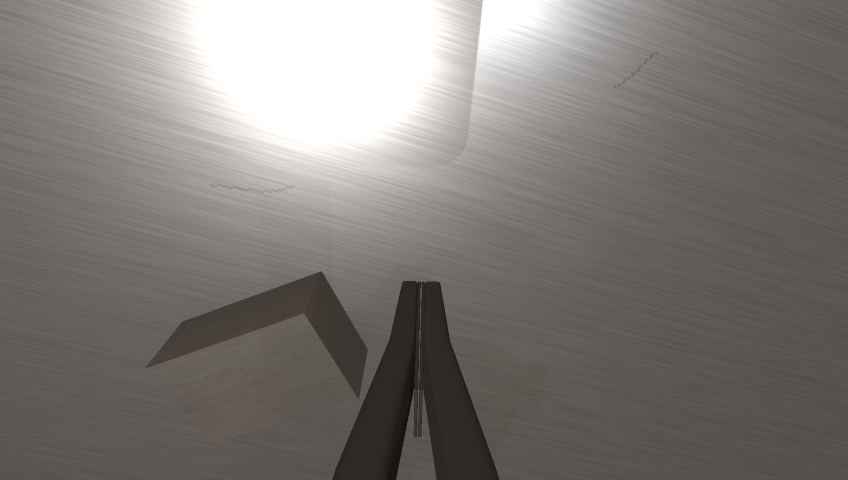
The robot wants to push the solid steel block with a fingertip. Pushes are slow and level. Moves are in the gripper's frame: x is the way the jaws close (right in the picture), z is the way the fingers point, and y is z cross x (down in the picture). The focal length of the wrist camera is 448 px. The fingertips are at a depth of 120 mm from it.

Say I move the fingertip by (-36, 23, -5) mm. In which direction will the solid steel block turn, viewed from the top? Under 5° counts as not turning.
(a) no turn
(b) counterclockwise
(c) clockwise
c

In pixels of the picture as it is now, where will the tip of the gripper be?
(295, 370)

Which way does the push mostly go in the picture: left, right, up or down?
left

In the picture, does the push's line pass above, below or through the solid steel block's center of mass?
Below it

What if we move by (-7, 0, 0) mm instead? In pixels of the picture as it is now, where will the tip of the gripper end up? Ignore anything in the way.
(394, 306)

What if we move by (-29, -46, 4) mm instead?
(284, 140)
